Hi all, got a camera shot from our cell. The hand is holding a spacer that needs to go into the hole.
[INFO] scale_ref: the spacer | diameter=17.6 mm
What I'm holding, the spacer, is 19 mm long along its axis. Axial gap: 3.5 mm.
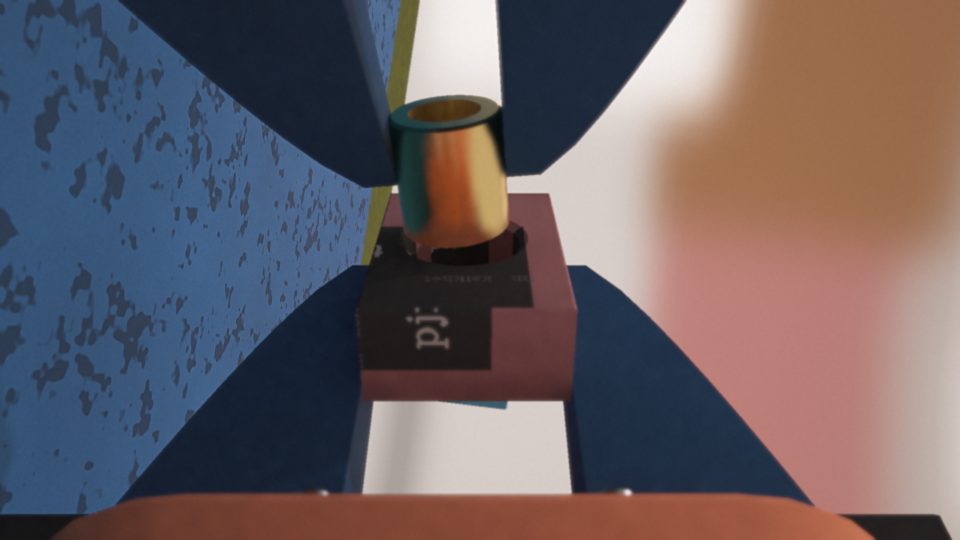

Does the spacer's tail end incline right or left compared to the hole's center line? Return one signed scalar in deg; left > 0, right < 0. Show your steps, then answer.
Leading end at (456, 222)
10 mm back along its center line: (450, 166)
If it were straight, that would be at (455, 165)
The difference has a component of 5.1 px left
At about 6.29 px/mm, that's 5.1 / 6.29 = 0.8 mm
Its tail end leans asin(0.8 / 10) = 5° that way, so its leading end points right
=> 5

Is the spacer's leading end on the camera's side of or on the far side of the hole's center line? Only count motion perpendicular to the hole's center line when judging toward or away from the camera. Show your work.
Leading end at (456, 222), hole at (463, 237)
Gap along the axis ≈ 3.5 mm
Pushed straight in, it lands at (456, 242)
Its miss has a component of 5.1 px towards the camera
Scale that way ≈ 2.47 px/mm
Offset = 5.1 / 2.47 = 2.1 mm
=> Camera's side

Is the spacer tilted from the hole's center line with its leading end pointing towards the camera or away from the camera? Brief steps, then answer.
Leading end at (456, 222)
10 mm back along its center line: (450, 166)
If it were straight, that would be at (455, 165)
The difference has a component of 0.8 px towards the camera
At about 2.06 px/mm, that's 0.8 / 2.06 = 0.4 mm
Its tail end leans asin(0.4 / 10) = 2° that way, so its leading end points away from the camera
=> Away
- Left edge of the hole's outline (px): (407, 237)
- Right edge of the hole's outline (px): (520, 236)
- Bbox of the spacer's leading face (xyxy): [403, 200, 509, 247]
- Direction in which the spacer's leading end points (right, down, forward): [0.08, 0.87, 0.49]
